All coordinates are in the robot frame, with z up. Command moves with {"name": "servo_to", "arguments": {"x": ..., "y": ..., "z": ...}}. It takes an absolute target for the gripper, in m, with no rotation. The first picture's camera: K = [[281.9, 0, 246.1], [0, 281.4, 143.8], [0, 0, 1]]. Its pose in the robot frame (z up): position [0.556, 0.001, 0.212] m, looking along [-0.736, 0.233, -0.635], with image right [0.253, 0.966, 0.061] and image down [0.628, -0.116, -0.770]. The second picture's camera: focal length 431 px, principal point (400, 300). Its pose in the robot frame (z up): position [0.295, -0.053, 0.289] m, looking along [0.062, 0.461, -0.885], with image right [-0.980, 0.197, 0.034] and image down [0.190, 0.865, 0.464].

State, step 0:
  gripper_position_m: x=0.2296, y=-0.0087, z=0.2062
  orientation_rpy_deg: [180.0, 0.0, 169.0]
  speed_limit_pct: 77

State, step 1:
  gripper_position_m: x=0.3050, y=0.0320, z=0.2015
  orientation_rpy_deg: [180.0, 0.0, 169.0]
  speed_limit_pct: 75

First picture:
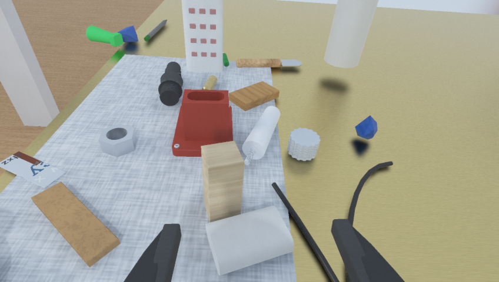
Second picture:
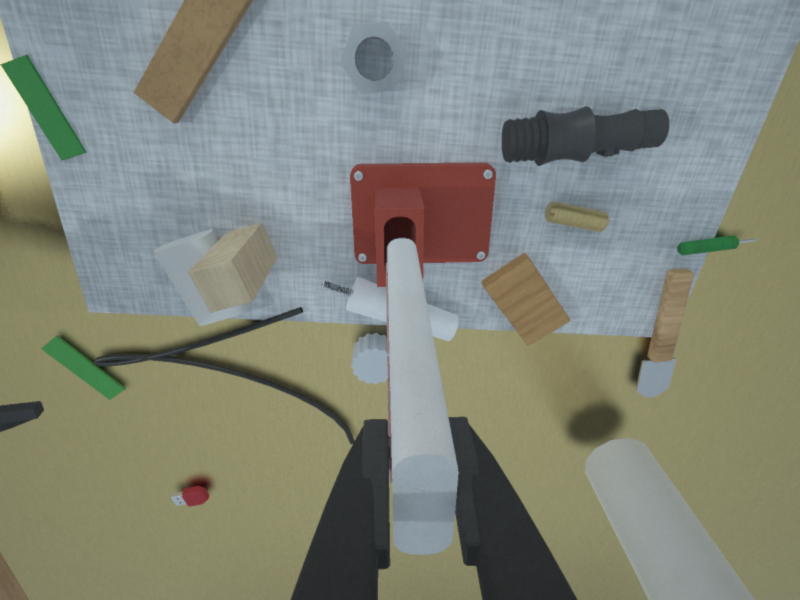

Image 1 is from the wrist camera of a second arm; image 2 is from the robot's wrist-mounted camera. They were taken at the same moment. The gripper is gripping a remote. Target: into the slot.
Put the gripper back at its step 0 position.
{"name": "servo_to", "arguments": {"x": 0.2296, "y": -0.0087, "z": 0.2062}}
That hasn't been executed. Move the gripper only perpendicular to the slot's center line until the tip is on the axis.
{"name": "servo_to", "arguments": {"x": 0.3050, "y": 0.0320, "z": 0.2015}}
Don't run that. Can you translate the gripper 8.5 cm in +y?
{"name": "servo_to", "arguments": {"x": 0.3050, "y": 0.1170, "z": 0.2015}}
